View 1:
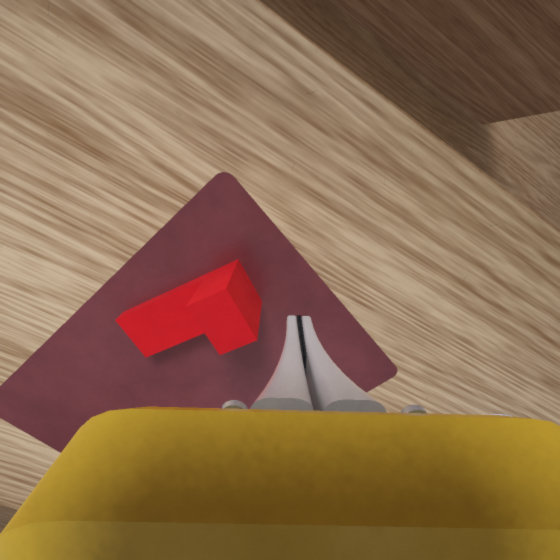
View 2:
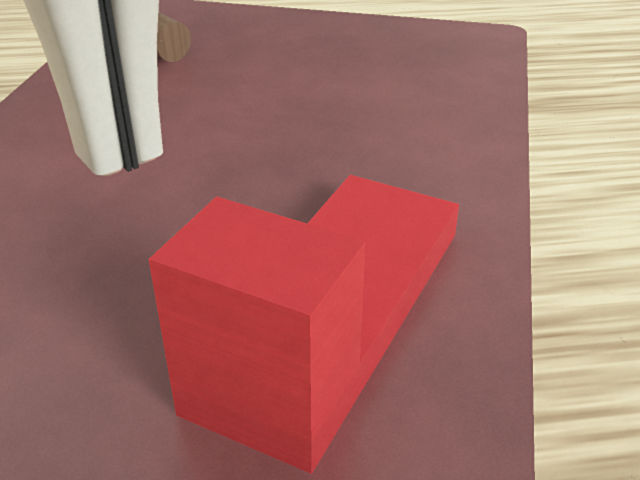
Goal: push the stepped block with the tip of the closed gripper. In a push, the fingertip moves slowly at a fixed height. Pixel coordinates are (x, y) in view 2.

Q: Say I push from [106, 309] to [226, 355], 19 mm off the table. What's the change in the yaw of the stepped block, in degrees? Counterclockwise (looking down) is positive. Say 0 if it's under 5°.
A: 18
